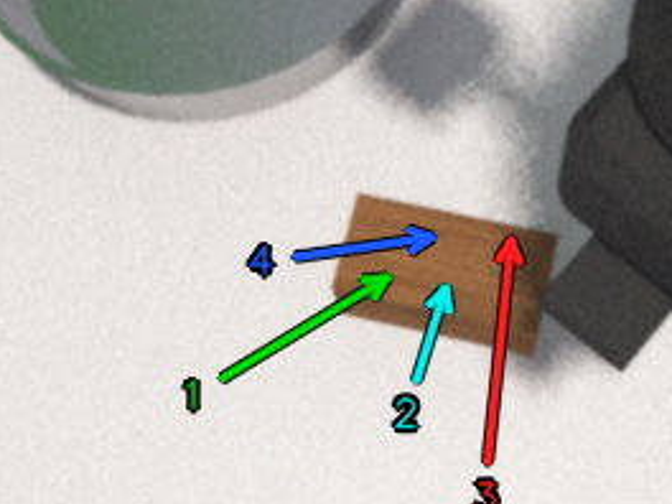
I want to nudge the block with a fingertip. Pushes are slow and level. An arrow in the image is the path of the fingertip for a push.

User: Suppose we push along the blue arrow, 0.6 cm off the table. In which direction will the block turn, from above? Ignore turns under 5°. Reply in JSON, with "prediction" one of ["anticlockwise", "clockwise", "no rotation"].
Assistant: {"prediction": "clockwise"}
